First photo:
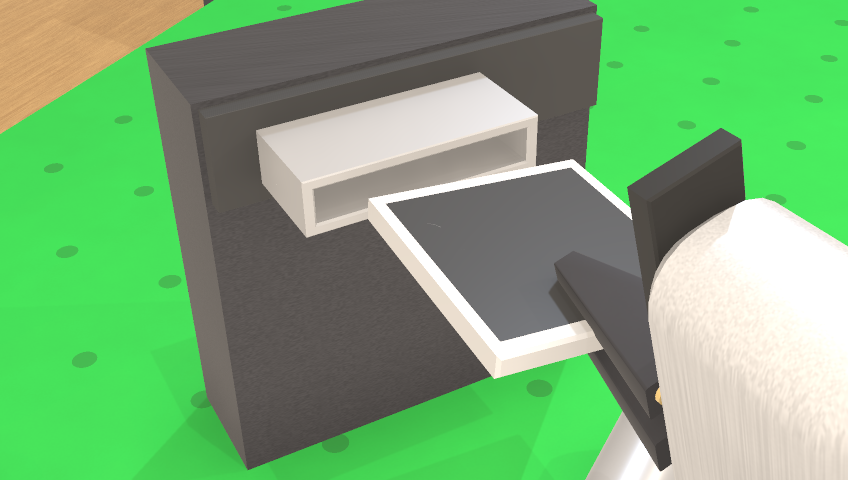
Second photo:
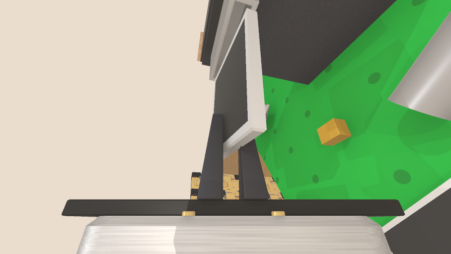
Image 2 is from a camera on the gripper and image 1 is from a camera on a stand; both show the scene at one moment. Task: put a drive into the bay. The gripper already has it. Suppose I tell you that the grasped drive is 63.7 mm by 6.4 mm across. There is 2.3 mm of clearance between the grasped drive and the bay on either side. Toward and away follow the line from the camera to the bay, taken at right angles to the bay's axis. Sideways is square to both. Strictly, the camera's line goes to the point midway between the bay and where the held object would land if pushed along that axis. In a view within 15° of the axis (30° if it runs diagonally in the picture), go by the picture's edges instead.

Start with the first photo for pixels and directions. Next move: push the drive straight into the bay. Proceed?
Not yet. Tilt the drive's back end 2.5° up in the image and 2.1° farther from the camera, pivoting on its leading end. Turn it 4.3° counterclockwise, as seen from its back end. Shift the drive 0.006 m down in the image and 0.005 m closer to the camera. Then slide it straight in.
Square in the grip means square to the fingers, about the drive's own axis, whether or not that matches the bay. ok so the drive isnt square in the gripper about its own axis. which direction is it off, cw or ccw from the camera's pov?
cw
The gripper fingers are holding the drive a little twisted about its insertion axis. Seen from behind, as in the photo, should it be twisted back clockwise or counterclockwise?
Counterclockwise
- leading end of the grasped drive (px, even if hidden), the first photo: (472, 186)
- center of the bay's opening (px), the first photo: (426, 175)
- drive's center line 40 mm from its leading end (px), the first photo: (545, 260)
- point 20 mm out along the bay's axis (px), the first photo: (461, 207)
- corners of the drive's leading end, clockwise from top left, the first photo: (370, 199), (568, 161), (566, 174), (369, 213)
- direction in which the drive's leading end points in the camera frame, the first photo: [-0.42, -0.50, 0.75]
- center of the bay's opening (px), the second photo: (228, 50)
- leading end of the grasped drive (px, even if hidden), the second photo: (231, 52)
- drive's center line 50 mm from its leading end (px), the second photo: (230, 113)
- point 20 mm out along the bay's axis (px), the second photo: (228, 68)
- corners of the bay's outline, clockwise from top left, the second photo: (235, 1), (251, 6), (224, 80), (213, 78)
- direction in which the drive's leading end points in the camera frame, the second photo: [0.03, -0.91, 0.41]
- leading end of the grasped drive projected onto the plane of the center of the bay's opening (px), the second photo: (231, 41)
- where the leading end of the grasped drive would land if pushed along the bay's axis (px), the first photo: (450, 167)
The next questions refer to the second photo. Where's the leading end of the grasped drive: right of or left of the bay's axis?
right
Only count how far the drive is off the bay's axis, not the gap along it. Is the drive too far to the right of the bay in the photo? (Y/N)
Y
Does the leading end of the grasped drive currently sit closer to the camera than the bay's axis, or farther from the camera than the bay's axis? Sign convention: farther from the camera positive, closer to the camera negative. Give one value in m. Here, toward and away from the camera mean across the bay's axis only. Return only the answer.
-0.008
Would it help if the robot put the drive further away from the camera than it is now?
Yes
